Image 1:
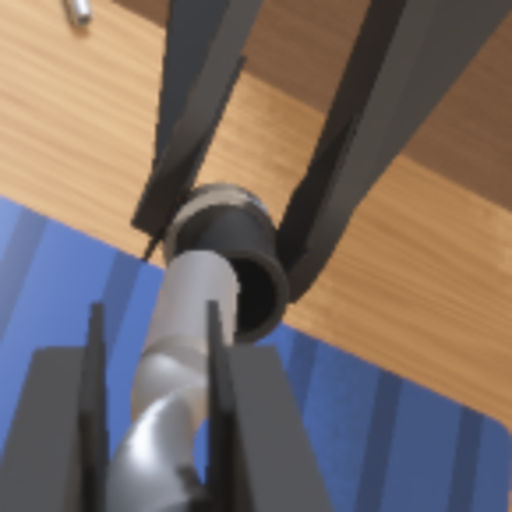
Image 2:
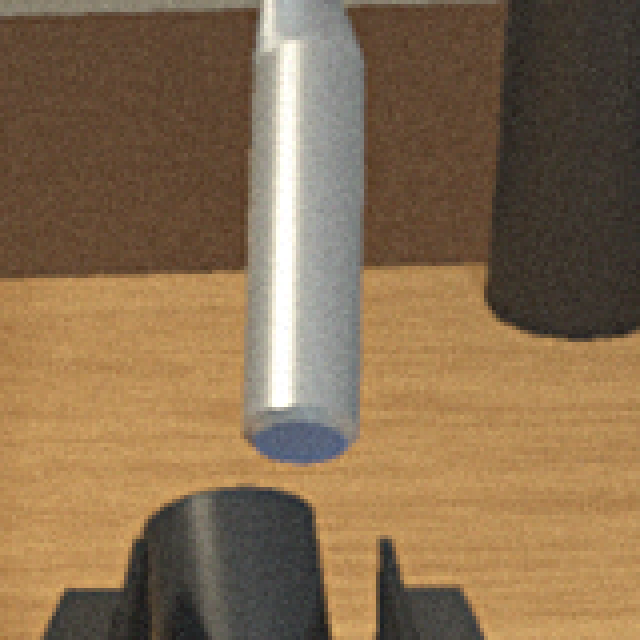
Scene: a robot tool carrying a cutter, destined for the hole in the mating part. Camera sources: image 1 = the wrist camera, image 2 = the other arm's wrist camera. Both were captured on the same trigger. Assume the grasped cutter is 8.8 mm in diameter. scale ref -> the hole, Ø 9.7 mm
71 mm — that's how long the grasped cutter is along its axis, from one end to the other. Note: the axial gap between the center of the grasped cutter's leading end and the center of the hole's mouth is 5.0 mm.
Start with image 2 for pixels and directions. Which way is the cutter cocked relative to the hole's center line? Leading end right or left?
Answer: Left
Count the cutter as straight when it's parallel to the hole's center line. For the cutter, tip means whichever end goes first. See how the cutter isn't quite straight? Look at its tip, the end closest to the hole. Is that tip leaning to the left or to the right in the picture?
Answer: Left
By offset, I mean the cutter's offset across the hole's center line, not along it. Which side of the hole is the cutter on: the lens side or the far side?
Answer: the lens side
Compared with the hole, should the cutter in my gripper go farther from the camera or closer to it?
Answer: It should go farther from the camera.
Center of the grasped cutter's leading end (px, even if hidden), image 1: (200, 285)
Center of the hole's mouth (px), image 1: (237, 298)
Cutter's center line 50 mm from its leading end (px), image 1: (166, 461)
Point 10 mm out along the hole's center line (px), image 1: (247, 328)
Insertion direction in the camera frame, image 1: [-0.09, -0.48, 0.87]
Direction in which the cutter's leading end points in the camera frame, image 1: [0.05, -0.43, 0.90]
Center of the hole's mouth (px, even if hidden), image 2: (227, 521)
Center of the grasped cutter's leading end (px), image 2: (300, 443)
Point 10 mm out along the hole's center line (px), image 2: (211, 396)
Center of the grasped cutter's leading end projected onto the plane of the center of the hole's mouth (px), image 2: (309, 506)
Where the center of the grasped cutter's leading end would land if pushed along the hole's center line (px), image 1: (196, 271)
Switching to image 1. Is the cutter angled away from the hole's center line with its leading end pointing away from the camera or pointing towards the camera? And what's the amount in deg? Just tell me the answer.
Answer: Away, 5.5°
